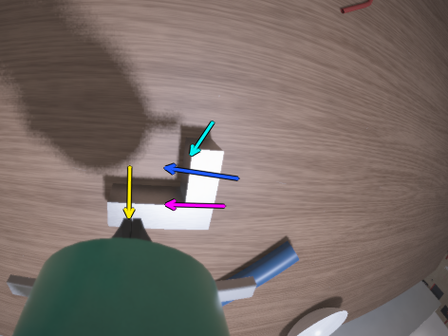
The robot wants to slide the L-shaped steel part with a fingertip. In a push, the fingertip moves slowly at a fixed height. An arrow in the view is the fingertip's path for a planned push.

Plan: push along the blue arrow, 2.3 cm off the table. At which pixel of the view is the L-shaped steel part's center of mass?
(173, 194)

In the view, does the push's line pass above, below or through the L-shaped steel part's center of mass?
Above it

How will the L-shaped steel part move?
It slides, and turns counterclockwise by about 40° (seen from above).
